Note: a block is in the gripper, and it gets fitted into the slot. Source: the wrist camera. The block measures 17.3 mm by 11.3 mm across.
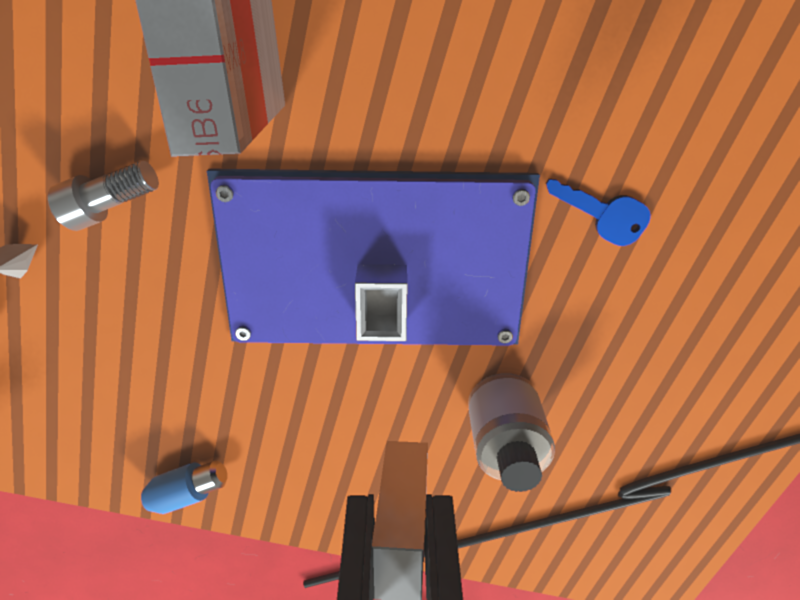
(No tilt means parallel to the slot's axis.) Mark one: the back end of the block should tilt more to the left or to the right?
right
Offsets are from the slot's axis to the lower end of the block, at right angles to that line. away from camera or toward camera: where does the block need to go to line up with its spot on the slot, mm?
toward camera, 3.5 mm
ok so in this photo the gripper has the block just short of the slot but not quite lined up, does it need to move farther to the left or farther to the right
farther to the left
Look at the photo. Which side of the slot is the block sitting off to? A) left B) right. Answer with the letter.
B
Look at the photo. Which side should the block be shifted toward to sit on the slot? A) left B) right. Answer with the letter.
A
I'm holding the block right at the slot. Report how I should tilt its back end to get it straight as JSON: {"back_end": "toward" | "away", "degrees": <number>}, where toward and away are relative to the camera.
{"back_end": "away", "degrees": 1.8}
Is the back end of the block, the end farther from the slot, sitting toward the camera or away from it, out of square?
Toward the camera
